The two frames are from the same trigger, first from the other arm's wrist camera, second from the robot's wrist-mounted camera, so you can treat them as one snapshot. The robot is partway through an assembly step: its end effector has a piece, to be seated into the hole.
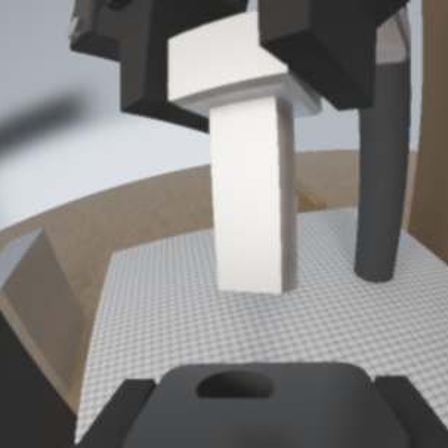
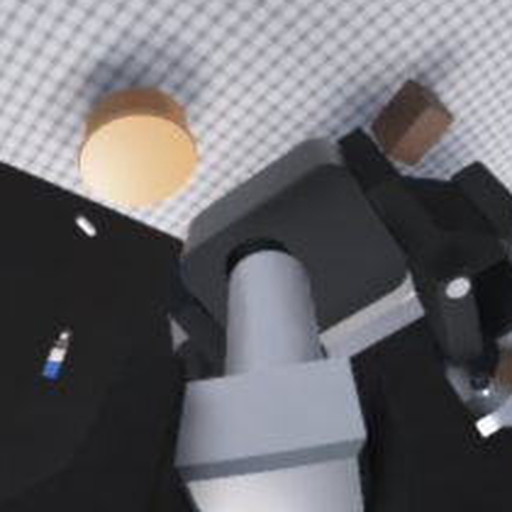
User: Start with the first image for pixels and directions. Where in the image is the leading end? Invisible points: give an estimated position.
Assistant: [258, 286]

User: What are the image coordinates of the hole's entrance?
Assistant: [235, 387]

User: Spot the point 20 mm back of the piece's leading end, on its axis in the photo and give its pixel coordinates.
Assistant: [253, 146]

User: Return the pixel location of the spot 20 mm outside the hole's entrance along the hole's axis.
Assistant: [229, 247]

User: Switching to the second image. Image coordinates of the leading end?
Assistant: [269, 286]

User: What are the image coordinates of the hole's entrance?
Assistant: [259, 268]

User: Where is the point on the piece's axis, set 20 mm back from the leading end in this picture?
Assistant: [275, 383]

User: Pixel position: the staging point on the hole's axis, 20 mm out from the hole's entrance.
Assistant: [263, 339]

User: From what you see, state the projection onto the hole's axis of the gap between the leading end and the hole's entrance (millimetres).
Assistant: 14

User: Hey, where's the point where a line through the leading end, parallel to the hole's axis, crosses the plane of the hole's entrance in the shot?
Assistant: [265, 242]

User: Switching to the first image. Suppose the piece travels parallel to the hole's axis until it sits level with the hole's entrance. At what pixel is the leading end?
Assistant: [260, 376]

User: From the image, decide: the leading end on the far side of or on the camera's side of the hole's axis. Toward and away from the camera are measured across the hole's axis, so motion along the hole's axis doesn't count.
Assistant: far side

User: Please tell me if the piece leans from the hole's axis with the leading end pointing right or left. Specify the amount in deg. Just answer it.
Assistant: 1° right

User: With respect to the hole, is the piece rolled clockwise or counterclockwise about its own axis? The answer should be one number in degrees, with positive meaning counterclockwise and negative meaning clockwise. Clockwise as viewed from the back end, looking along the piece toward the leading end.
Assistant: -24

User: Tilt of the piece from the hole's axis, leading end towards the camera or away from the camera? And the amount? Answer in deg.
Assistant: 1° away

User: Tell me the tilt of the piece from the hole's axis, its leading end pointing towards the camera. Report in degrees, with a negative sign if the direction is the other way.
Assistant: -1

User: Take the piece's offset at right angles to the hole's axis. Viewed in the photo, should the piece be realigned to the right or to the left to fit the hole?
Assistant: Left

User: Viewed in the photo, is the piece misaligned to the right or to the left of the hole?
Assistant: Right
